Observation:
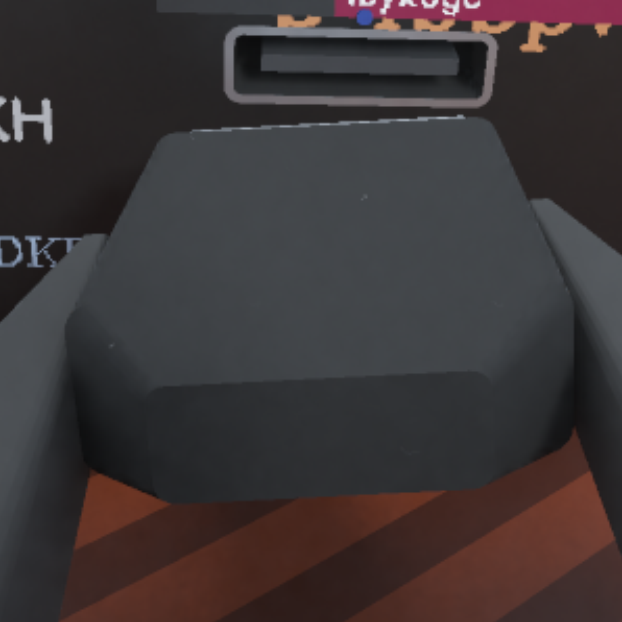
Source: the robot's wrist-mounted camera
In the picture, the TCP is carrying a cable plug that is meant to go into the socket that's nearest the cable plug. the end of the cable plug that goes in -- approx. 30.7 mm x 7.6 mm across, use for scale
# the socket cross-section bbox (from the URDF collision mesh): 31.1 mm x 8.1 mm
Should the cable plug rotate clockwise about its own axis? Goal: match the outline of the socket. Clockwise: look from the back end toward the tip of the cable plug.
yes

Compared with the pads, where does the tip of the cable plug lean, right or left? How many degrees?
right, 3 deg

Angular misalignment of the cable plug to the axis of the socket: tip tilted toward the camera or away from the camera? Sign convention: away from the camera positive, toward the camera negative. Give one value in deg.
9

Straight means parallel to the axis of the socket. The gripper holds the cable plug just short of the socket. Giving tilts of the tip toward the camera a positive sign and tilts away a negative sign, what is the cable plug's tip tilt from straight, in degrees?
-9°

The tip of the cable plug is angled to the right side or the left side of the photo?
It is angled to the right side.

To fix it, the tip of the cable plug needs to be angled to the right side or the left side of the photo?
It needs to be angled to the left side.

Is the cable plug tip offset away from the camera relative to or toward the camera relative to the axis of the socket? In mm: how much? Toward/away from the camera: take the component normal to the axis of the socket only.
away, 3 mm

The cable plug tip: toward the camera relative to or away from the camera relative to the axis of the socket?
away

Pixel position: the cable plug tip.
(329, 155)

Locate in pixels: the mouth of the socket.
(361, 67)

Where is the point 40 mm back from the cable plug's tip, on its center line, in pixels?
(322, 369)

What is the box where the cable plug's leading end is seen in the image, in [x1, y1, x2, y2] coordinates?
[186, 114, 470, 194]

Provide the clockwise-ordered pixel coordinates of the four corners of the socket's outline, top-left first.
(234, 34), (489, 41), (481, 99), (233, 94)

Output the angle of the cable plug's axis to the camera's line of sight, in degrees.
22 deg

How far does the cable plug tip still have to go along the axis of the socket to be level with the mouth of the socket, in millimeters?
15 mm

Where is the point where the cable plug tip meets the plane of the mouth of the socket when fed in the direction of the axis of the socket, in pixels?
(323, 93)

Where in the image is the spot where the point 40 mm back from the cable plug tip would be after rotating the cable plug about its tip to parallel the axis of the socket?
(357, 440)
